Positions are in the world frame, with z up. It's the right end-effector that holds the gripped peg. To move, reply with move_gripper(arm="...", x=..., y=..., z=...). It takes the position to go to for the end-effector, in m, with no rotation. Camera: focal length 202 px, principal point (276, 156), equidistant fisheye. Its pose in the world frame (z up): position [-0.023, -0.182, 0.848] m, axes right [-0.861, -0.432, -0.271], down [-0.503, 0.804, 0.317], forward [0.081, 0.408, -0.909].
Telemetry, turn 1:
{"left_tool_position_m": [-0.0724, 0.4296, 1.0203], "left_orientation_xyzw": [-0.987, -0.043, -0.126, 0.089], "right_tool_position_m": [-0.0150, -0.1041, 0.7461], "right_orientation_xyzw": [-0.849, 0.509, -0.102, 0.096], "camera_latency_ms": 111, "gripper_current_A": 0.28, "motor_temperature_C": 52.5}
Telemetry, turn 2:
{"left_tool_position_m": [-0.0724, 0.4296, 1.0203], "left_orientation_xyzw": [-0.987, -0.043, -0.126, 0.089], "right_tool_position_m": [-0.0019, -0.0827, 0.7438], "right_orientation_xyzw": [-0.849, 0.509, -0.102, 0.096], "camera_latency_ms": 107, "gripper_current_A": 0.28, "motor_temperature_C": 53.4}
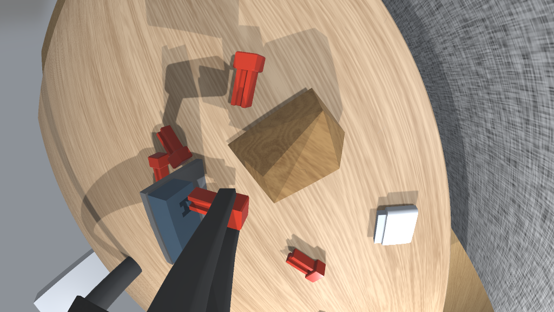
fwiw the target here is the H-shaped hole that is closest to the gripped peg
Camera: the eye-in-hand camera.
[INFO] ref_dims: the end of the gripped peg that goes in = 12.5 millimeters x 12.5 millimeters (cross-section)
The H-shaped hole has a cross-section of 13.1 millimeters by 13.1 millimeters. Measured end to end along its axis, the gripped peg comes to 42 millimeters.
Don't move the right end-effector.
move_gripper(arm="right", x=-0.0019, y=-0.0827, z=0.7438)

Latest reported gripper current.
0.28 A

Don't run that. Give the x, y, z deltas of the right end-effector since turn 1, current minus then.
[0.0131, 0.0214, -0.0023]
